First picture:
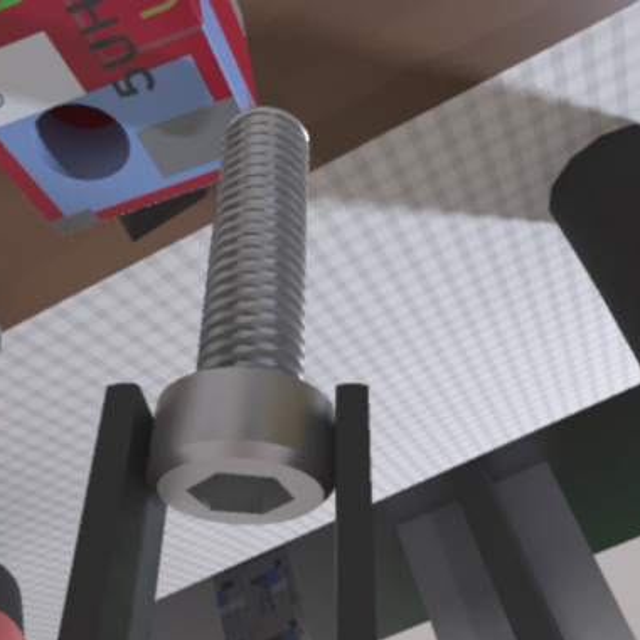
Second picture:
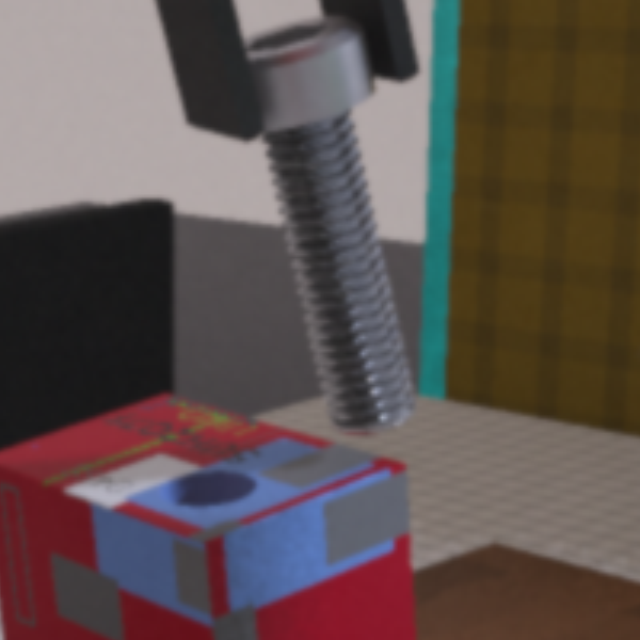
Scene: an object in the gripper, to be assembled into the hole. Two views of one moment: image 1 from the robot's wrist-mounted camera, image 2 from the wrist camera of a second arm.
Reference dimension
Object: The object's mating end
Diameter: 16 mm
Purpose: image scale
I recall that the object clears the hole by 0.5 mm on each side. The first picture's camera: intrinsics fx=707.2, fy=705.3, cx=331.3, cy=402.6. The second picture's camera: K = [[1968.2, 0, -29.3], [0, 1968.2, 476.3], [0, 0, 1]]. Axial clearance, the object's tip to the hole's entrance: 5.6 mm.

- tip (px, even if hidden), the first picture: (266, 141)
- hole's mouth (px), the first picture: (81, 144)
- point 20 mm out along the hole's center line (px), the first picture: (80, 223)
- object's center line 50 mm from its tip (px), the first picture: (250, 369)
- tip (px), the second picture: (374, 417)
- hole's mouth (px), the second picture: (207, 488)
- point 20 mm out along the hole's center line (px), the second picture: (198, 379)
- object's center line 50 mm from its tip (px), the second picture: (312, 150)
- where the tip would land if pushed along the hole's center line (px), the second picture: (375, 446)
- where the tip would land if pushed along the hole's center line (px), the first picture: (263, 121)
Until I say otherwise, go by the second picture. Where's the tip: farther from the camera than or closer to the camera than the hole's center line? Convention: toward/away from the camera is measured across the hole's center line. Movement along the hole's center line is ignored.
farther
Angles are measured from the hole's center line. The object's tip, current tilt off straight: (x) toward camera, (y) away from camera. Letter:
y
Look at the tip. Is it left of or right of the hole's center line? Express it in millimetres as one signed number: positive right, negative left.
29.7
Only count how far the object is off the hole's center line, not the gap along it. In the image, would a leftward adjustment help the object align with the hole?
Yes
